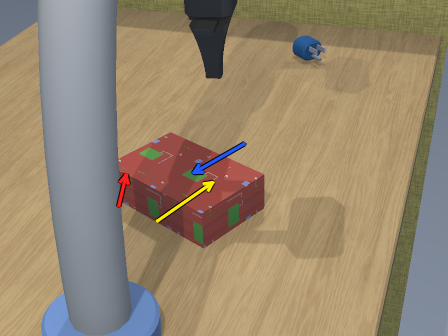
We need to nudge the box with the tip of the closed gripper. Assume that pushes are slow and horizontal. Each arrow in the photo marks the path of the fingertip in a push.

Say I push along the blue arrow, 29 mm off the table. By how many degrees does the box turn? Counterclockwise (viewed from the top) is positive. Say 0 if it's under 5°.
0

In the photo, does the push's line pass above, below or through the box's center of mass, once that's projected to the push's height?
Through it

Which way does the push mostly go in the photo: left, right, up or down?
left

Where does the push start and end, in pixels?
From (244, 143) to (193, 172)
